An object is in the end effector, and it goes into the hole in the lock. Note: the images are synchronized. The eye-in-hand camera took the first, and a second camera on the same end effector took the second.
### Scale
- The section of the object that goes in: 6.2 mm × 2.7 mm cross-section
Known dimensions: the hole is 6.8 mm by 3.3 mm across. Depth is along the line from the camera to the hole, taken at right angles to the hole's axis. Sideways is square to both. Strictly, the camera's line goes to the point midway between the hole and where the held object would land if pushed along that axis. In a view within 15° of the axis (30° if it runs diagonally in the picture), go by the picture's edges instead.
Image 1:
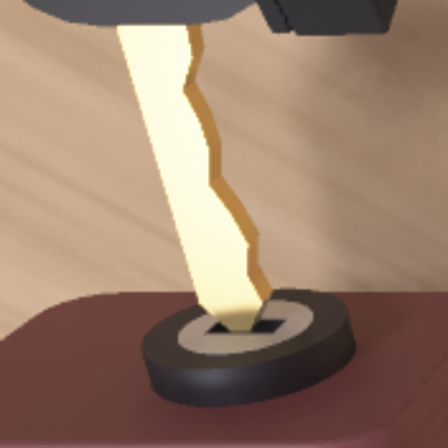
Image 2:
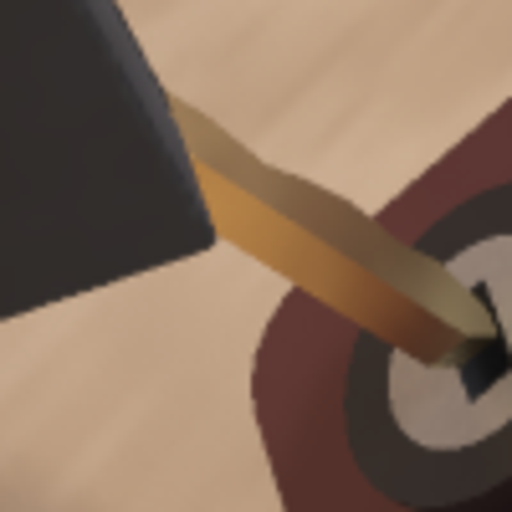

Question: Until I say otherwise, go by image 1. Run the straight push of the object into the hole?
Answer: Not yet. Swing the object's rear end 2.7° away from the viewer, pivoting on its tip. Then slide it straight in.
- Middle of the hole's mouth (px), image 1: [246, 326]
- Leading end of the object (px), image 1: [246, 324]
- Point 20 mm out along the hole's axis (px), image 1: [196, 127]
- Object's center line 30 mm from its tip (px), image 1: [159, 21]
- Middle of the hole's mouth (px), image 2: [477, 341]
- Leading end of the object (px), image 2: [474, 339]
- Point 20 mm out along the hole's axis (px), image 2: [157, 157]
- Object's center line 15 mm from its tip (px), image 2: [252, 194]
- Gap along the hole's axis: 0 mm
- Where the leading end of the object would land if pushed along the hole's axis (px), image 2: [477, 341]
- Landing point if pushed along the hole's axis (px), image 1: [246, 326]
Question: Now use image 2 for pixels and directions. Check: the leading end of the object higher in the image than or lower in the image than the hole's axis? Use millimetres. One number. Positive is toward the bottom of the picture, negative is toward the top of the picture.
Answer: 0
